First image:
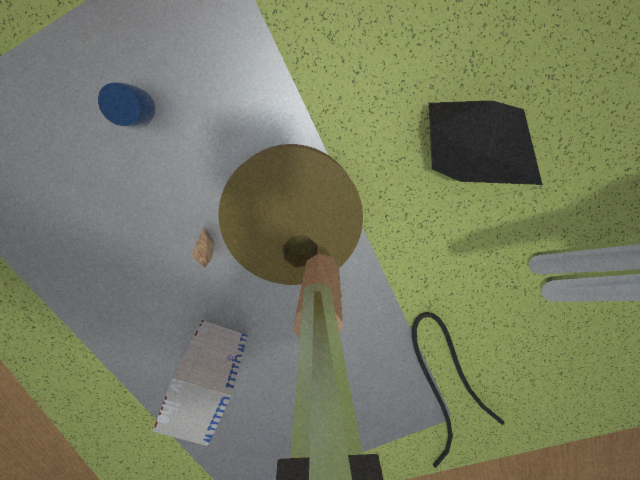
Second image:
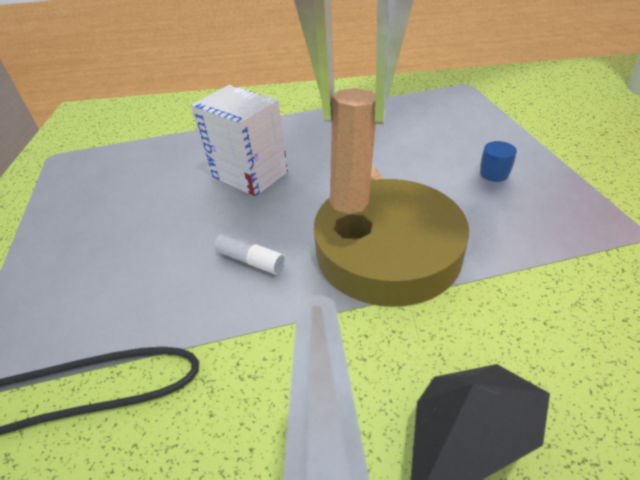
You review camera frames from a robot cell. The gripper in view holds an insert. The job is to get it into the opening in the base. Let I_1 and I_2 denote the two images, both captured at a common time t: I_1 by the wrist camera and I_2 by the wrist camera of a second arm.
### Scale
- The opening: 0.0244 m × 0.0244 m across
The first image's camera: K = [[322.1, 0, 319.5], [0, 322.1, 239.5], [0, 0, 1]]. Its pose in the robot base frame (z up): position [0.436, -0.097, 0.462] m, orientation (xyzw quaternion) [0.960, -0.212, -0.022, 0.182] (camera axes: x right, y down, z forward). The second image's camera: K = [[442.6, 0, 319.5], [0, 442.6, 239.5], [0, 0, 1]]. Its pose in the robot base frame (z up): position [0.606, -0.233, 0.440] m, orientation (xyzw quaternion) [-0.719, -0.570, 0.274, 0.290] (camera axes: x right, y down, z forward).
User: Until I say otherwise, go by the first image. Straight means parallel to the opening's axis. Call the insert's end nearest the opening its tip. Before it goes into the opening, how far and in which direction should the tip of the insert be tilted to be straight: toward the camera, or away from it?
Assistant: 3° toward the camera
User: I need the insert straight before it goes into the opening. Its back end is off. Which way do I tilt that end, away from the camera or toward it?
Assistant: Away from the camera.
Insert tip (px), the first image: (321, 270)
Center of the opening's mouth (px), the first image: (300, 252)
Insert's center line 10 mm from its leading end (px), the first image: (321, 276)
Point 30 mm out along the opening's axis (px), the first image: (299, 270)
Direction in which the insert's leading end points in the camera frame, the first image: [0.03, -0.30, 0.95]
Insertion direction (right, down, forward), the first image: [-0.04, -0.36, 0.93]
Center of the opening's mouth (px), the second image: (353, 225)
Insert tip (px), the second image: (348, 202)
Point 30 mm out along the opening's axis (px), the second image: (352, 188)
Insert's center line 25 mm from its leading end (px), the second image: (351, 165)
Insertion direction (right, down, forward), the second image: [0.06, 0.73, 0.68]
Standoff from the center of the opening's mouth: 31 mm
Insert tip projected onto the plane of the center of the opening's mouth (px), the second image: (349, 240)
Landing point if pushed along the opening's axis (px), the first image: (319, 251)
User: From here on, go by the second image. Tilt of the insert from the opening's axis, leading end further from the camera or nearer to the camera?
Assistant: Nearer
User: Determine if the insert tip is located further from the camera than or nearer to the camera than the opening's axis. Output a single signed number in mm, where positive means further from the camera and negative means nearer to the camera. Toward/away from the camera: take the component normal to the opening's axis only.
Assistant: -14
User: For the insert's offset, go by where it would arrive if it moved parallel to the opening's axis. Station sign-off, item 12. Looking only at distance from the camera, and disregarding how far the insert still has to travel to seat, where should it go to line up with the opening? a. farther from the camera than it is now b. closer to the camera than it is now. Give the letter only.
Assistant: a
